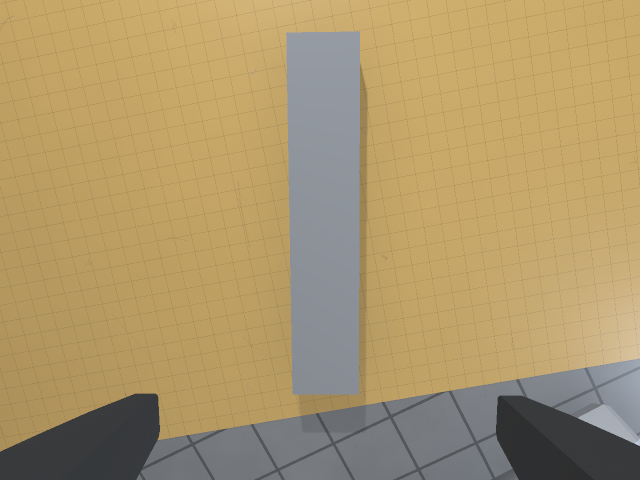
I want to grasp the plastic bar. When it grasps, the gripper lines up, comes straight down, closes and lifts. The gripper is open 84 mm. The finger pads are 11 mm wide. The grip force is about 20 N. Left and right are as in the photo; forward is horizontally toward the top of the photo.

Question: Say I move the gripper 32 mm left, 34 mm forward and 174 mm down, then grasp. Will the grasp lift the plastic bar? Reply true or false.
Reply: false

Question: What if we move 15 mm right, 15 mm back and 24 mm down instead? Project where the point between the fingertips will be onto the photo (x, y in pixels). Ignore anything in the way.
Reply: [374, 421]

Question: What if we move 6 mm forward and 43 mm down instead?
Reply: [326, 332]

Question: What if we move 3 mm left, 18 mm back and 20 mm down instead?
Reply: [316, 435]

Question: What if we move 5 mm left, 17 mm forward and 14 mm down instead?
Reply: [307, 328]

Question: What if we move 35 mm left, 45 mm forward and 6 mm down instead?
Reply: [187, 230]

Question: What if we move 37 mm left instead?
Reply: [177, 413]

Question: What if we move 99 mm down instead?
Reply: [326, 304]
